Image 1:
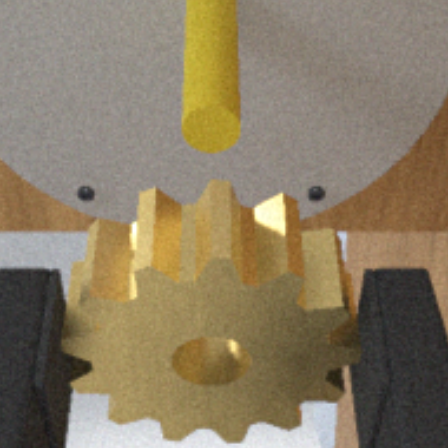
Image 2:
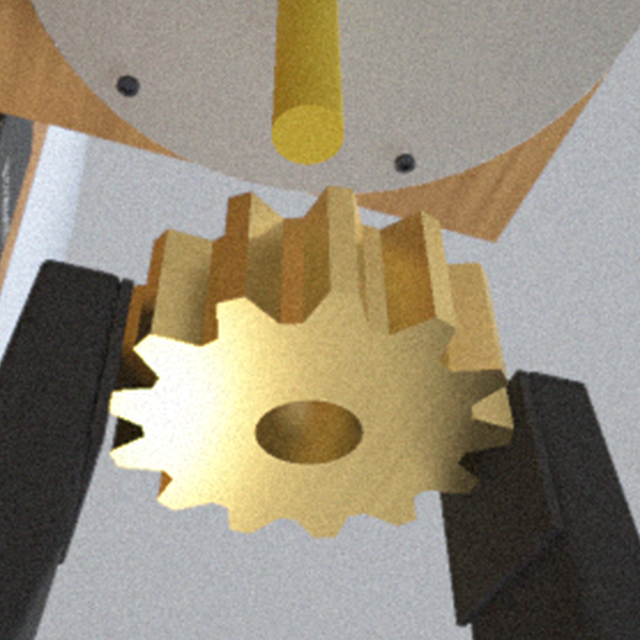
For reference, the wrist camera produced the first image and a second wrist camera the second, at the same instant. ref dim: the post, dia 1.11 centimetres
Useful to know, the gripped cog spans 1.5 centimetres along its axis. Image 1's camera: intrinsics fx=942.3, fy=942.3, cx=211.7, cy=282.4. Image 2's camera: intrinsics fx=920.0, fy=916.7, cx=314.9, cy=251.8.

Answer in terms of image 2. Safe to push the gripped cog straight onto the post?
Yes. It's lined up and straight, so slide it straight on.
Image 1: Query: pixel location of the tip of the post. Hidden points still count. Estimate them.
[211, 129]
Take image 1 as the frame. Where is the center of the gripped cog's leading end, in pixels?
[211, 284]
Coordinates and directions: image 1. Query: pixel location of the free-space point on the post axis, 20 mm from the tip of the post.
[211, 202]
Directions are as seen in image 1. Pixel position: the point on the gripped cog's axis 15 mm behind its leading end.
[211, 359]
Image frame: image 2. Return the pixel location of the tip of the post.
[307, 135]
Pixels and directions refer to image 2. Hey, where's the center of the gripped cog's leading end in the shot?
[308, 327]
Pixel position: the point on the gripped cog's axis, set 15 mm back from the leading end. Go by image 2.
[308, 430]
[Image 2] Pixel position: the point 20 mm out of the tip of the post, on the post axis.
[308, 222]
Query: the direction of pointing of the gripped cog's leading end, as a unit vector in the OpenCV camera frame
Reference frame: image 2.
[-0.01, -0.69, 0.73]
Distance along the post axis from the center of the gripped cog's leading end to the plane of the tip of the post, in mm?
39.1 mm
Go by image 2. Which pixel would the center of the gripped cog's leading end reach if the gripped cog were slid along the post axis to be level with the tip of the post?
[308, 135]
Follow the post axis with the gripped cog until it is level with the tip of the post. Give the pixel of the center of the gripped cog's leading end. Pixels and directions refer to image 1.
[211, 130]
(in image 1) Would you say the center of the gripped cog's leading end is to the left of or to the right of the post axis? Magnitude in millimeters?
0.0 mm
